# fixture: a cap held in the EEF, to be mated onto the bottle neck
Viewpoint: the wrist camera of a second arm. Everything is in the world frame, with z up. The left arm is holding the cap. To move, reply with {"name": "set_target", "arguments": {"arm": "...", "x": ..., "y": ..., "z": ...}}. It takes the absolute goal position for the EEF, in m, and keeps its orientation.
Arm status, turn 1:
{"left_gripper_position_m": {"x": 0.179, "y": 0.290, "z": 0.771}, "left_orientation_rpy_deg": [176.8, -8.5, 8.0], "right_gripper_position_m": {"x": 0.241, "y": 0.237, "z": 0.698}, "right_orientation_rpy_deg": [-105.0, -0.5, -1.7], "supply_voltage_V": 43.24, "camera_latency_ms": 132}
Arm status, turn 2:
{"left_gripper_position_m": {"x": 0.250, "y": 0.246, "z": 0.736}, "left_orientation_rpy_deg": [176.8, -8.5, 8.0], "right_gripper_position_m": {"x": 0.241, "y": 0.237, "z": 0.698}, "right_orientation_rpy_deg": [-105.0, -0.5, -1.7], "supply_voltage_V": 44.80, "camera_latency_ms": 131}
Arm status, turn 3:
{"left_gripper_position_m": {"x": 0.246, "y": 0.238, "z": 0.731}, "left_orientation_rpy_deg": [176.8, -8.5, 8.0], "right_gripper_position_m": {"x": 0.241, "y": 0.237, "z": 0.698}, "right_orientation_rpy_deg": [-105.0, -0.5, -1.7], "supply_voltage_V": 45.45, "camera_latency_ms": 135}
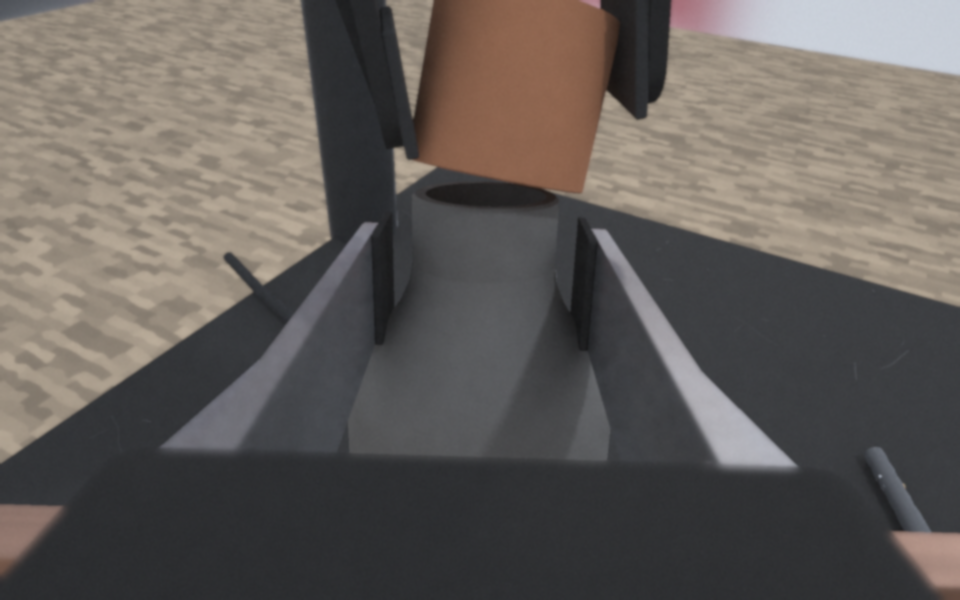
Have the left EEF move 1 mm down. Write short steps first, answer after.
Now at {"x": 0.246, "y": 0.238, "z": 0.731}
Move by {"x": 0.000, "y": 0.000, "z": -0.001}
x: 0.246 + 0.000 = 0.246
y: 0.238 + 0.000 = 0.238
z: 0.731 - 0.001 = 0.730
=> {"name": "set_target", "arguments": {"arm": "left", "x": 0.246, "y": 0.238, "z": 0.730}}
